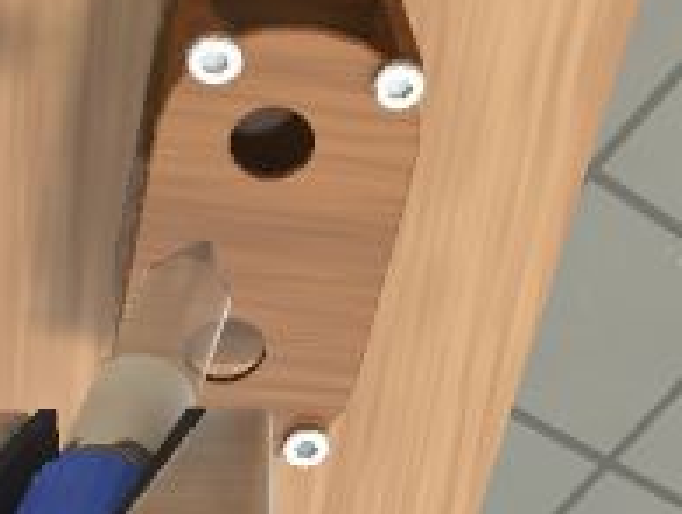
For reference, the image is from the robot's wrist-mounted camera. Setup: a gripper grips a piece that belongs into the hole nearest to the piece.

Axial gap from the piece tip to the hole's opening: 22 mm
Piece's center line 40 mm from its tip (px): x=110, y=477
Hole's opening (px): x=272, y=143
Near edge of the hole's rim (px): x=269, y=106
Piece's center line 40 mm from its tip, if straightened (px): x=214, y=470
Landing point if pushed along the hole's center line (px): x=198, y=158
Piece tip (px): x=203, y=249
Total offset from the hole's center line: 10 mm
